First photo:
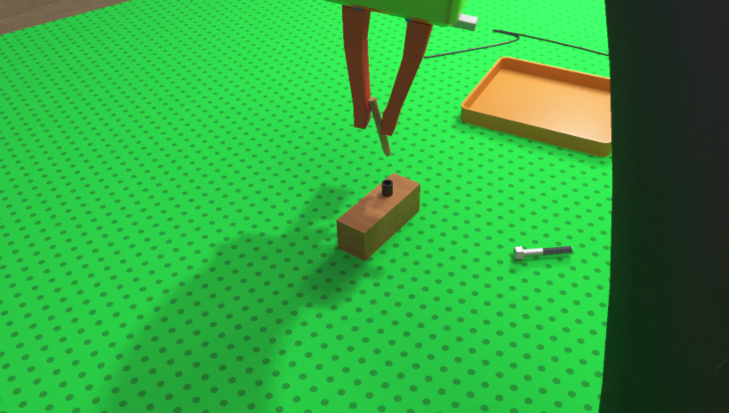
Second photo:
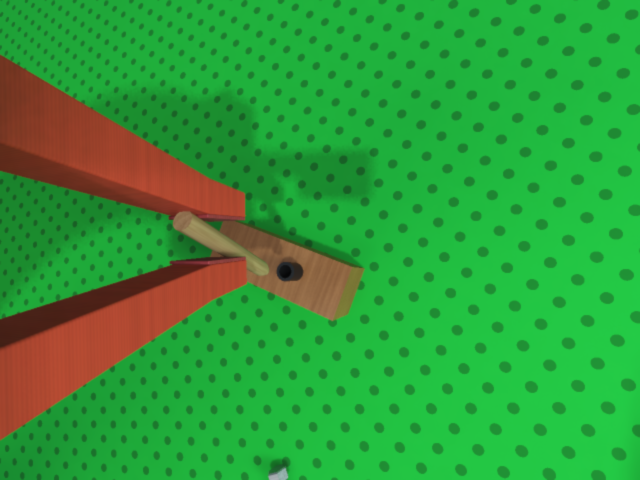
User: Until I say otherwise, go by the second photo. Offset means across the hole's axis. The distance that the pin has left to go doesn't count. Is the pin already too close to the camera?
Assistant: Yes
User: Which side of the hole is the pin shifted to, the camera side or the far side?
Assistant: The camera side, 2.7 mm.
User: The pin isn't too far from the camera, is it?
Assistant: No, it isn't.
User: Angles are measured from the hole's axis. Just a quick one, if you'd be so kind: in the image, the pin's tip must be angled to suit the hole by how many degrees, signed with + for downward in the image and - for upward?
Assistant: -15°
